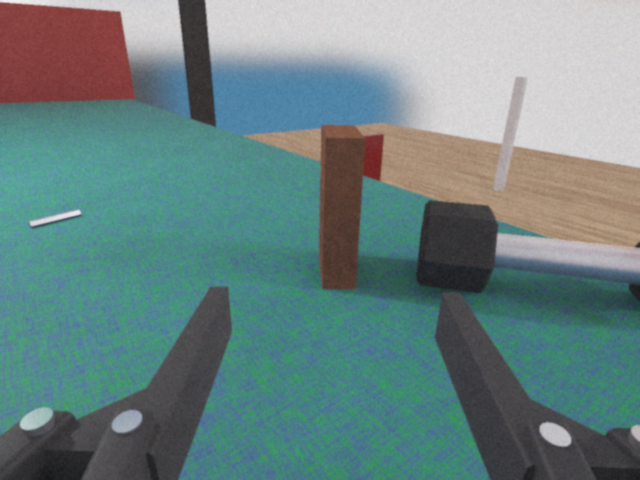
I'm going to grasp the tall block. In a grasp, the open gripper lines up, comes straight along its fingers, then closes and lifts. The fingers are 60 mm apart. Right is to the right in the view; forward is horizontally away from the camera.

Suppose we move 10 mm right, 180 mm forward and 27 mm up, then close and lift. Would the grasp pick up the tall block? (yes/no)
yes

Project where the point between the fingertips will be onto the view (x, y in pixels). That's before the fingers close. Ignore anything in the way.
[341, 126]
